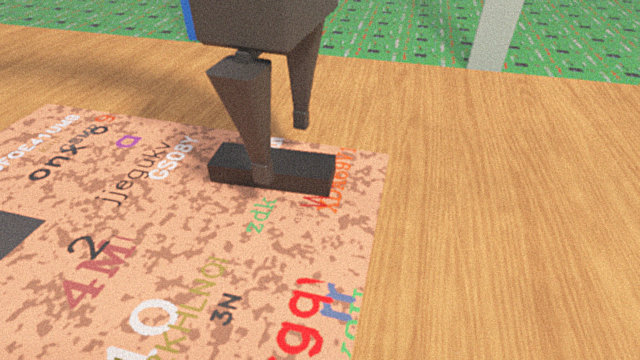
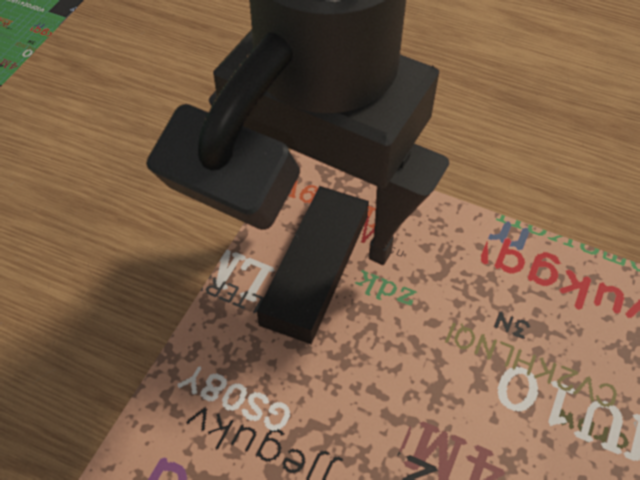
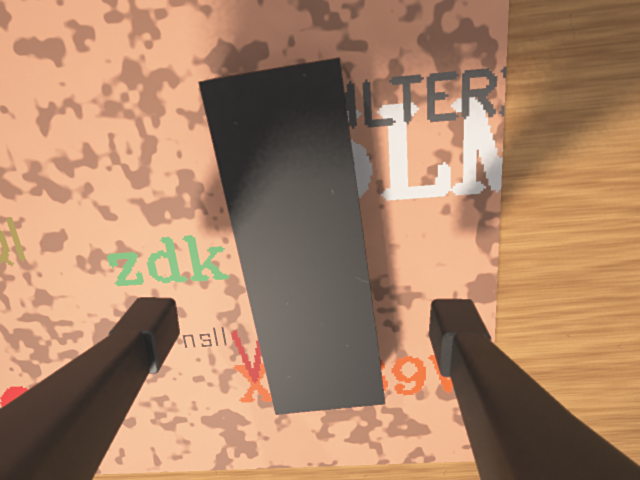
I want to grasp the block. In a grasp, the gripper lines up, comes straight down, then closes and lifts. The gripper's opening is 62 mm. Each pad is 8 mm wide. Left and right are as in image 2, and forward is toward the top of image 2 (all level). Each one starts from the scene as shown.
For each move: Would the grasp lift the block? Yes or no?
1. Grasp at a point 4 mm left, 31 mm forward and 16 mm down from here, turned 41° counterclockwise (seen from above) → No
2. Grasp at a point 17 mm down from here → Yes
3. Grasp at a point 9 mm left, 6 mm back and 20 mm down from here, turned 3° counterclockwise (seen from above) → Yes
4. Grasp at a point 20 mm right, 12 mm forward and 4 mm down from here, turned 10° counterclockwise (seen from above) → No
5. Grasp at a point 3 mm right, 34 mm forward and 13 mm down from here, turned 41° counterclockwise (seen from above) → No
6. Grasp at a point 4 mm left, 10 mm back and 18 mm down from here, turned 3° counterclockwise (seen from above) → Yes
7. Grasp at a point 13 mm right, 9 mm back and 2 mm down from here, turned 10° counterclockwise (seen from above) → No
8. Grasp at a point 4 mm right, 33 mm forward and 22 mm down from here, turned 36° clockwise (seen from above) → No
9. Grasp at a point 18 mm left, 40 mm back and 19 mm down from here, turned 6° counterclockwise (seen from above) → Yes
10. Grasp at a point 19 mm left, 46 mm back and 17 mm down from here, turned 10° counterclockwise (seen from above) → Yes
